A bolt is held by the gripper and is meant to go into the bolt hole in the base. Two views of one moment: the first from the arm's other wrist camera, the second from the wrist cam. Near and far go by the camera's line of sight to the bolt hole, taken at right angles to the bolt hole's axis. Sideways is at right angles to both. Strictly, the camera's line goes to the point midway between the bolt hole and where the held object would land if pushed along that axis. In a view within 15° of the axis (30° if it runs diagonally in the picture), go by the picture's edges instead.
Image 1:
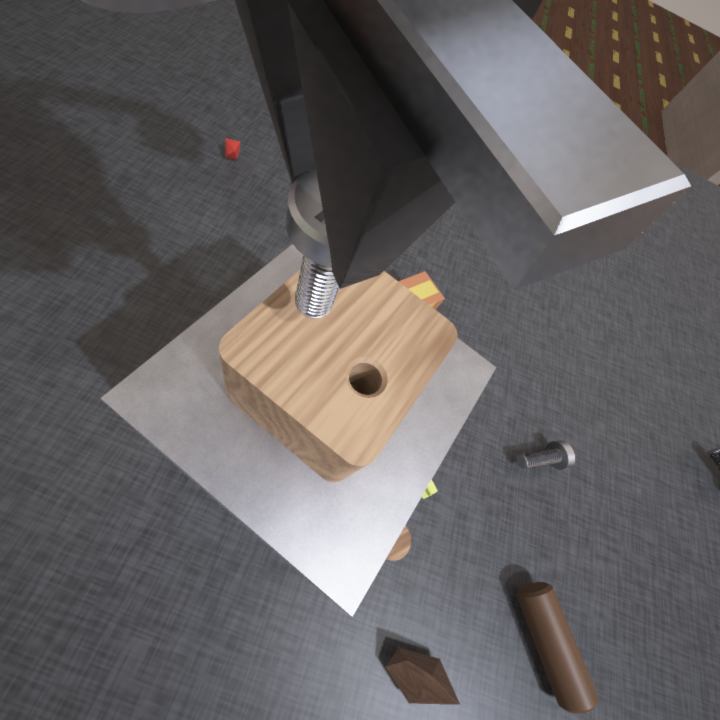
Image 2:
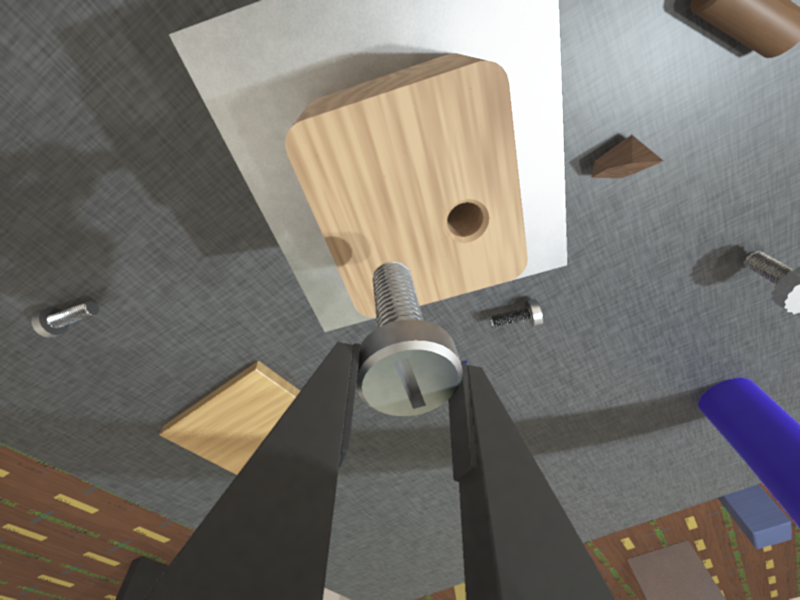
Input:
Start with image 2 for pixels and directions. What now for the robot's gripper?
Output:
Move the bolt 27 mm to the right. Then guide it straight in.

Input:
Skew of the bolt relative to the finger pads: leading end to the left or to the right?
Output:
left
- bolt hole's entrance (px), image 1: [366, 376]
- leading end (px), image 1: [313, 302]
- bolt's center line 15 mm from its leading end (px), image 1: [321, 275]
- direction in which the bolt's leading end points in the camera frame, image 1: [-0.24, 0.39, 0.89]
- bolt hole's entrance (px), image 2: [466, 221]
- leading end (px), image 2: [391, 277]
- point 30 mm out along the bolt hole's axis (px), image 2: [490, 267]
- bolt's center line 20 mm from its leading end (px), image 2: [399, 319]
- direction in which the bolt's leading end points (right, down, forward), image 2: [-0.11, -0.58, 0.80]
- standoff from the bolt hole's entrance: 19 mm
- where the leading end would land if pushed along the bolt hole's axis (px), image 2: [388, 248]
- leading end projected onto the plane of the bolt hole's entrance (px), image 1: [305, 331]
